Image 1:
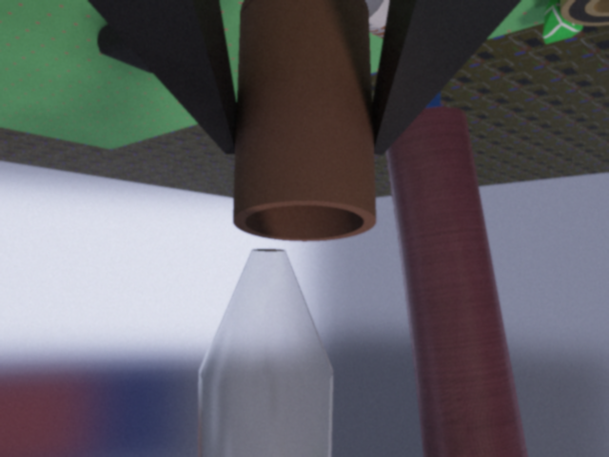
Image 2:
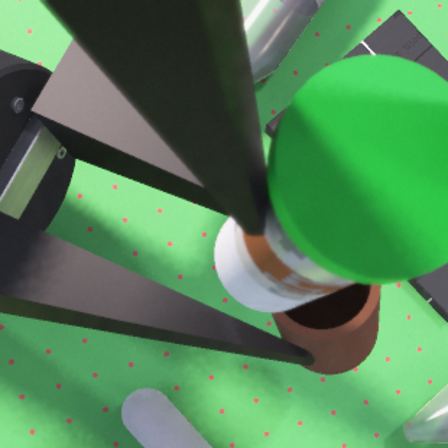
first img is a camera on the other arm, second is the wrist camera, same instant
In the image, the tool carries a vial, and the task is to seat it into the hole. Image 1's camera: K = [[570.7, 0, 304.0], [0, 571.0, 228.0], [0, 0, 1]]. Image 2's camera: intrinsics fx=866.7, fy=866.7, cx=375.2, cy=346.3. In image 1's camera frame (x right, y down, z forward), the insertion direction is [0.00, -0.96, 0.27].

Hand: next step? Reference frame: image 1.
Swing the vial's tail end 19° toward the viewer, pivoting on its tip. Shift the vial 8 mm to the right and 16 mm away from the viewer. Then slide it straight in.
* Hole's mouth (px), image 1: (304, 223)
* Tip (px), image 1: (268, 250)
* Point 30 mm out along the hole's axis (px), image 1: (304, 353)
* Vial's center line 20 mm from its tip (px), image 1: (266, 346)
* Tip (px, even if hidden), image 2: (254, 269)
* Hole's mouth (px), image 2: (322, 281)
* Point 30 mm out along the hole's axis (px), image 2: (316, 248)
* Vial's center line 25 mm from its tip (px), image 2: (270, 256)
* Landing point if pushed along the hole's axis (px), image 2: (258, 280)
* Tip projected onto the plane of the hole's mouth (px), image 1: (269, 201)
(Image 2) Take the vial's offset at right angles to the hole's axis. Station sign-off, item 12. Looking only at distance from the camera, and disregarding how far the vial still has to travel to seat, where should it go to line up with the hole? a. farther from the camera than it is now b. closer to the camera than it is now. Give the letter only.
b
